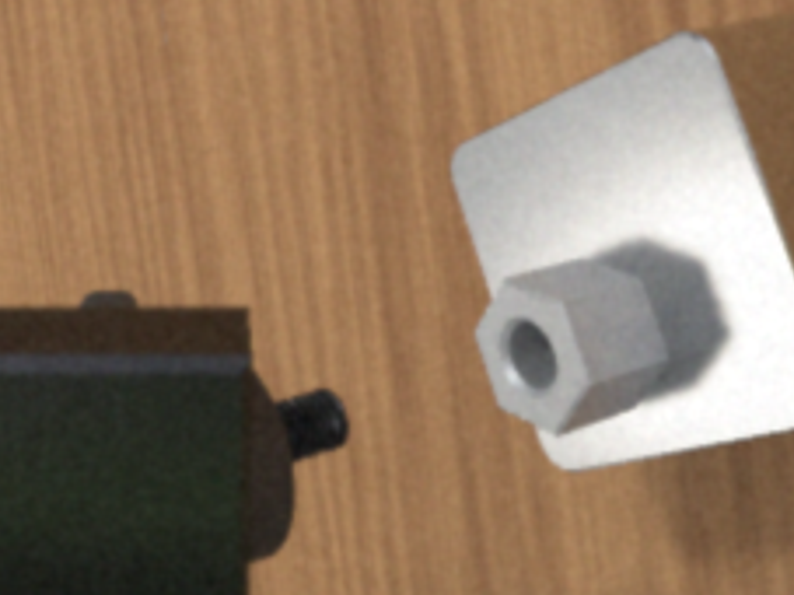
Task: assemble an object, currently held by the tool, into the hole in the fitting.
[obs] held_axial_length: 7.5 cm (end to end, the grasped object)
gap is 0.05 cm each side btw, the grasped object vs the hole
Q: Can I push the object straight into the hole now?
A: Yes. It's lined up and straight, so slide it straight in.
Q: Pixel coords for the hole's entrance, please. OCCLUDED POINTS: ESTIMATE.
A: (527, 357)
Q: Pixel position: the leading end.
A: (332, 417)
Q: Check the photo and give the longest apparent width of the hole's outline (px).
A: 71
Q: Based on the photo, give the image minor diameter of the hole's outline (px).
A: 44
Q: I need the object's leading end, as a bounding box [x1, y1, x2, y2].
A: [314, 387, 350, 447]
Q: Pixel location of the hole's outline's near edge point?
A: (549, 351)
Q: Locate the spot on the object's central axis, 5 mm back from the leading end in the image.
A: (288, 431)
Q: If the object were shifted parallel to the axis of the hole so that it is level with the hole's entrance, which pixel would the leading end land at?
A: (526, 357)
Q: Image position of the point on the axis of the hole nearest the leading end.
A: (332, 418)
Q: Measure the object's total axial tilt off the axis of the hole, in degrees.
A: 0
